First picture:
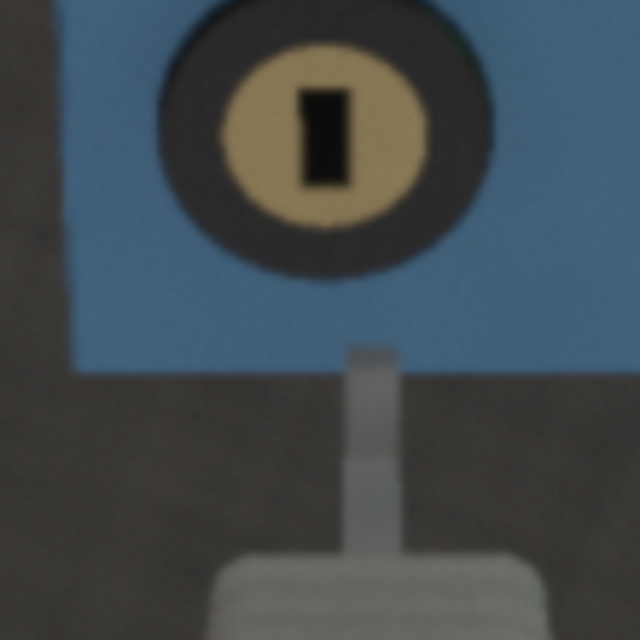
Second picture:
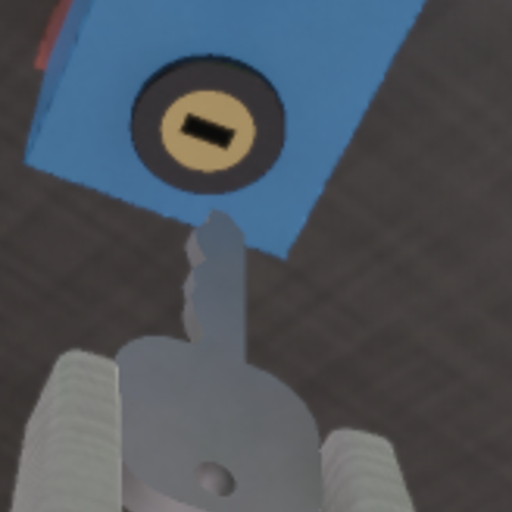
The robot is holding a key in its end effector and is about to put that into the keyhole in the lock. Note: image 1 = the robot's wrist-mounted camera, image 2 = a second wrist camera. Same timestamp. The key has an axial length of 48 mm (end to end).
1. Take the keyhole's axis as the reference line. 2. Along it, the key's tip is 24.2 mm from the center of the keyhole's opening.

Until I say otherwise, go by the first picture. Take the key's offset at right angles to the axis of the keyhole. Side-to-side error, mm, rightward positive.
2.9 mm
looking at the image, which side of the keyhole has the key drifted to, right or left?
right
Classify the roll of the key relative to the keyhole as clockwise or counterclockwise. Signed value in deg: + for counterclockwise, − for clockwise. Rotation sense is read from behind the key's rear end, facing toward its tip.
0
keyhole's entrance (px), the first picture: (325, 137)
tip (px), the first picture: (372, 361)
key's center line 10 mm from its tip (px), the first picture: (372, 475)
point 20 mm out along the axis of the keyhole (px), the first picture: (319, 313)
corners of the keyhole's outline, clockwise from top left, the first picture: (297, 85), (351, 85), (352, 187), (298, 187)
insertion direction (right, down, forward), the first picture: [0.00, -0.33, 0.94]
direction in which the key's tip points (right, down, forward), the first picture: [0.00, -0.33, 0.94]
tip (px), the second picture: (215, 219)
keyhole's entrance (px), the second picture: (207, 131)
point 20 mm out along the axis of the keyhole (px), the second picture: (204, 216)
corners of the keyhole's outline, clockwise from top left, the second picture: (187, 112), (236, 130), (227, 150), (178, 131)
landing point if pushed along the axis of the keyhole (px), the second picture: (218, 115)
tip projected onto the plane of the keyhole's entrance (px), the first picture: (371, 142)
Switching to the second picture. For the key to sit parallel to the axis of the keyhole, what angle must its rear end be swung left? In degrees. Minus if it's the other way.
0
